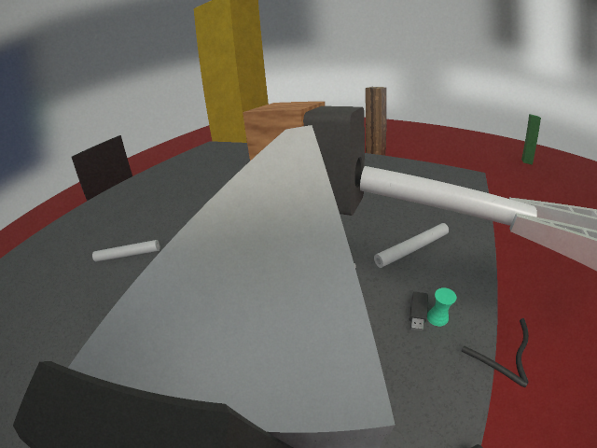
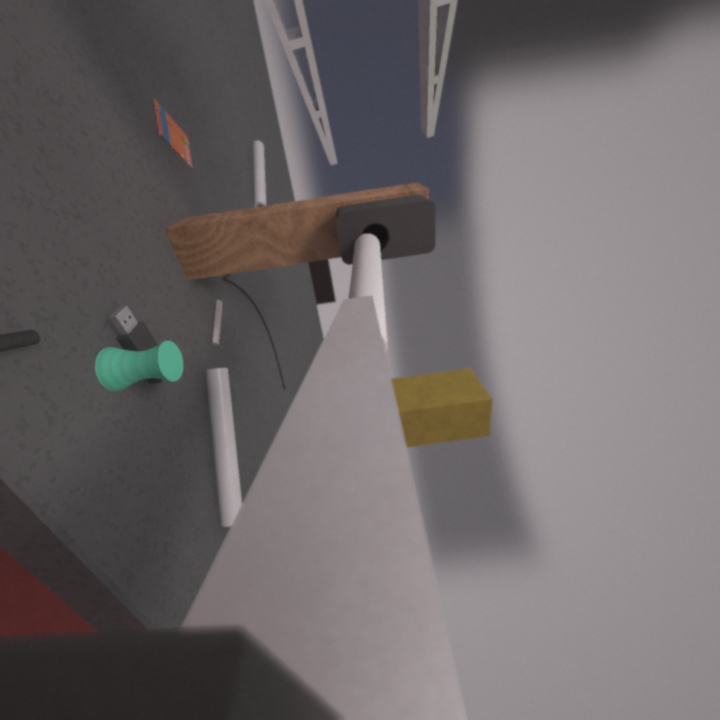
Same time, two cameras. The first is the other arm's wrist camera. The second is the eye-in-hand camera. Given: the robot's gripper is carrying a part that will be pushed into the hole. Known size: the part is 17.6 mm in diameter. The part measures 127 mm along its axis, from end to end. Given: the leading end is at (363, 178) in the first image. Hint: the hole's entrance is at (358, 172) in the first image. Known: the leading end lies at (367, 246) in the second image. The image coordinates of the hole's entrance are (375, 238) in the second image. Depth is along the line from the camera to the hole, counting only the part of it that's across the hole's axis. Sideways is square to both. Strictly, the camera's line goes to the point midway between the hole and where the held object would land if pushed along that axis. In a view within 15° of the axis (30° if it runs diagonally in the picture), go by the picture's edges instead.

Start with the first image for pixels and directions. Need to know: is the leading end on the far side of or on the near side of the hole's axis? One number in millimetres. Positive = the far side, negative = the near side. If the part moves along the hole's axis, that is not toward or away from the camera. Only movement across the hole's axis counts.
+6.5
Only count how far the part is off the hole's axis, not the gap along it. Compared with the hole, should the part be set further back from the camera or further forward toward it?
Further forward
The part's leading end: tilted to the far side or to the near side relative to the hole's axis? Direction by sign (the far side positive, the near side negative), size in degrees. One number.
-3.4
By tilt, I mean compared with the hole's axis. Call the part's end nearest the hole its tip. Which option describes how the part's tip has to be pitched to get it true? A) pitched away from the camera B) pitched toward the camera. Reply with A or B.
A
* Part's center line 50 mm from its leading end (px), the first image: (433, 193)
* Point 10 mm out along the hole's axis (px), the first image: (373, 173)
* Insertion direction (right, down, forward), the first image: [-0.91, -0.16, 0.39]
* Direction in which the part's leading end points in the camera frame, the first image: [-0.92, -0.22, 0.32]
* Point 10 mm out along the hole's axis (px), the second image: (376, 241)
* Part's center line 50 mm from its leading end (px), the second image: (366, 273)
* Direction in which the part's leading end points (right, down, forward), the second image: [0.03, -0.59, 0.80]
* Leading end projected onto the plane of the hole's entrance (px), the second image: (367, 245)
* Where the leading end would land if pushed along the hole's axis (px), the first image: (360, 178)
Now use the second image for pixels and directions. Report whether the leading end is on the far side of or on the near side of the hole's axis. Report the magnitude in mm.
Far side, 2.9 mm
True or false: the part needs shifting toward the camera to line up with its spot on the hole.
True
